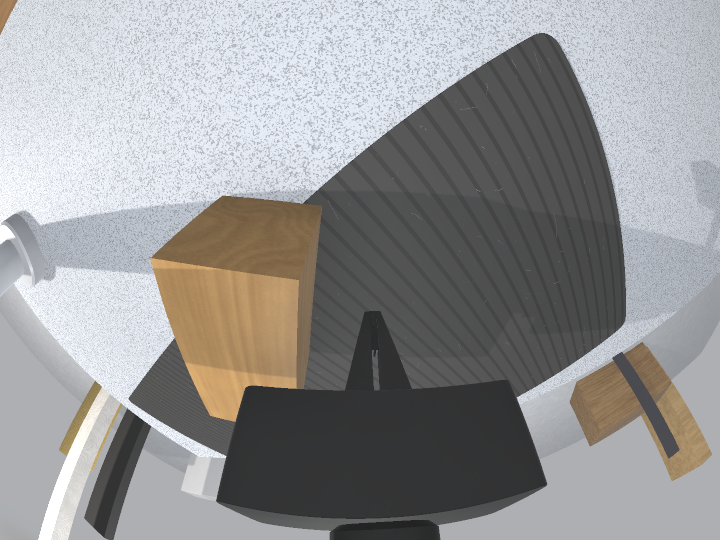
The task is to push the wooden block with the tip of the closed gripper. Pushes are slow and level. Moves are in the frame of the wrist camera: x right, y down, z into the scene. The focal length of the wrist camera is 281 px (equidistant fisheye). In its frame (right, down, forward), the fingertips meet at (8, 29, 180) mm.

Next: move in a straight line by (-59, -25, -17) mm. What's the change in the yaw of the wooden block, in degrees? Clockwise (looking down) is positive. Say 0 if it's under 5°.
-25

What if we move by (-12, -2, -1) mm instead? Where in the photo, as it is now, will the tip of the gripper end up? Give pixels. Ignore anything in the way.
(353, 311)
